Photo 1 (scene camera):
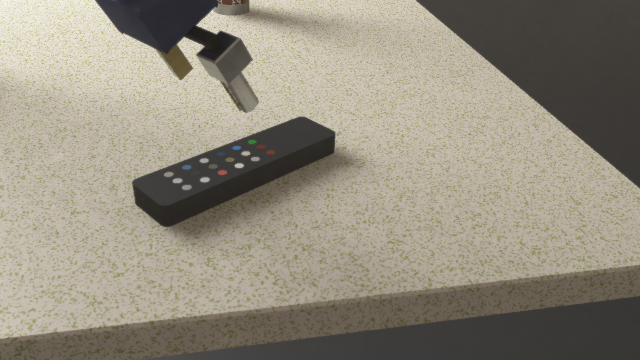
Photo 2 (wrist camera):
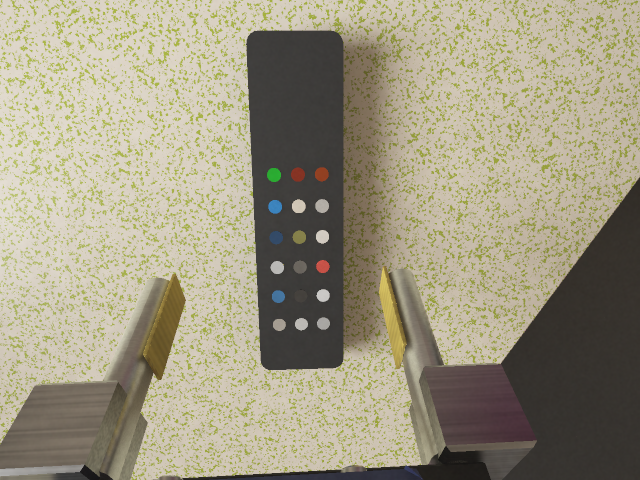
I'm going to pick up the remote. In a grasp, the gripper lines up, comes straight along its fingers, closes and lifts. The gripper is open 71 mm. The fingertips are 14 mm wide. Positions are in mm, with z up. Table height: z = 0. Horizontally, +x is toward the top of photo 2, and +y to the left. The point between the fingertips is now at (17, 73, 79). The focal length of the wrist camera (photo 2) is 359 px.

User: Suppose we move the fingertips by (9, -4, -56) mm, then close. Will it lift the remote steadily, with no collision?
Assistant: No.

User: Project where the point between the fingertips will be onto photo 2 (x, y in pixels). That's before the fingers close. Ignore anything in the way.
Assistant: (297, 233)

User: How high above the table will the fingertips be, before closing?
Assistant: 23 mm
